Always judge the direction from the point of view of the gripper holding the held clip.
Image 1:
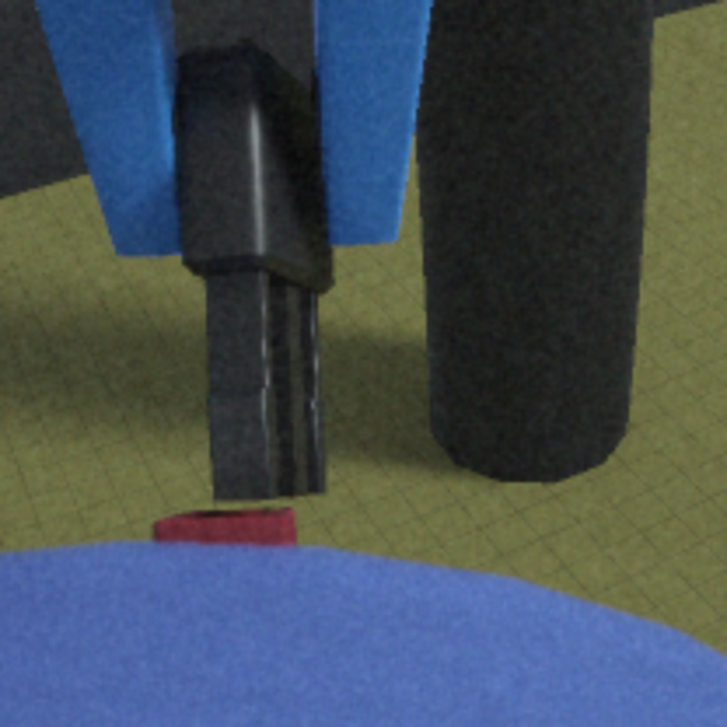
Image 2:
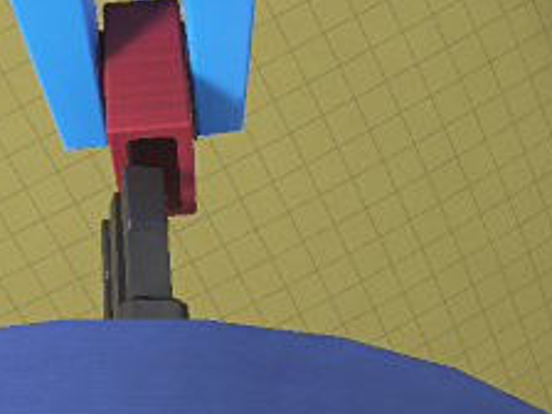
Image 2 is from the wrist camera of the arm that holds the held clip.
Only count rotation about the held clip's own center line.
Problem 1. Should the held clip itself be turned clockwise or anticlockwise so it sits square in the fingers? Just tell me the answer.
Anticlockwise
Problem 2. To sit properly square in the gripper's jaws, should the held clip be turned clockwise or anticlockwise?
Anticlockwise
